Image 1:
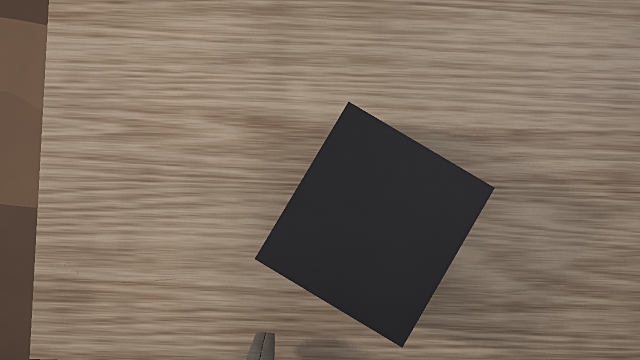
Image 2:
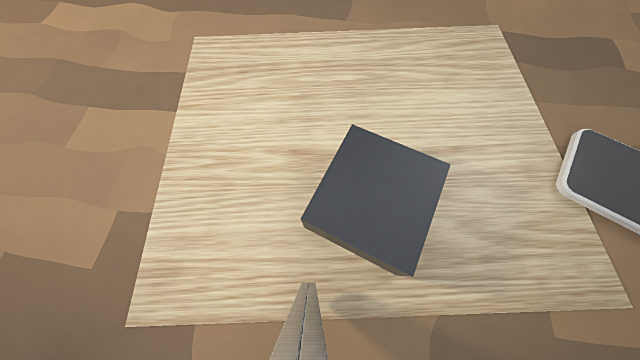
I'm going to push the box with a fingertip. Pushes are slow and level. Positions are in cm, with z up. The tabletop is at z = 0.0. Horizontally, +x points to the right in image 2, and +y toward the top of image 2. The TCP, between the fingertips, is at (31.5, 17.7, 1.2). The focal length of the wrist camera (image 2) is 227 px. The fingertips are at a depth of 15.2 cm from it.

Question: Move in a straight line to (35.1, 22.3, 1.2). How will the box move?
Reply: It slides along with almost no turn.

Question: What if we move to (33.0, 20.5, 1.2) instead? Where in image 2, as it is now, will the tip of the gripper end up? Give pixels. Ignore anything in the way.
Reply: (329, 247)
